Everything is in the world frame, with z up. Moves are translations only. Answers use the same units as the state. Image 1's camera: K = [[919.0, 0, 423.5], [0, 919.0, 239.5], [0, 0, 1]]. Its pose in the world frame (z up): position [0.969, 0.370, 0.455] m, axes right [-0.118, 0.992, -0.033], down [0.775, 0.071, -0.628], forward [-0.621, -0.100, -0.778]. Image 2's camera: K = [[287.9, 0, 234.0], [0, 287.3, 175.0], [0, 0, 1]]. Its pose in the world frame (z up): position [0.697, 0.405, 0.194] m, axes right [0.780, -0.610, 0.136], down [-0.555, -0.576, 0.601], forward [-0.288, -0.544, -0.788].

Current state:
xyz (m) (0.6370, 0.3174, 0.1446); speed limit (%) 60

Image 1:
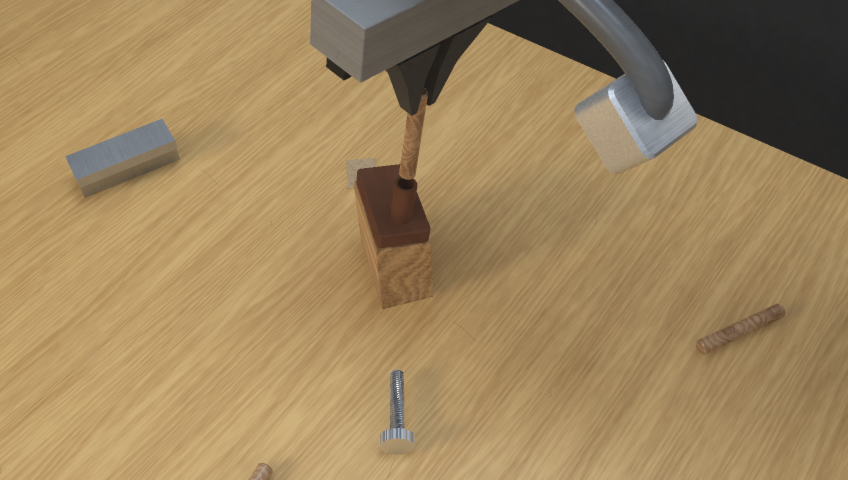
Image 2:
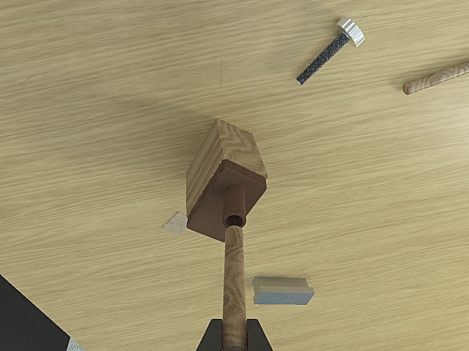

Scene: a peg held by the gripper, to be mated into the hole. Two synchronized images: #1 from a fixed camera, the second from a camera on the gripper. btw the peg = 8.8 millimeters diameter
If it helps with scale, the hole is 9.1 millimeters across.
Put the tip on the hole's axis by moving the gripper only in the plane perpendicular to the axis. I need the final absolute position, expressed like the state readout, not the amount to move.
(0.6371, 0.3174, 0.1446)
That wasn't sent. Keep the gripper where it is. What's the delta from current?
(0.0000, 0.0000, 0.0000)
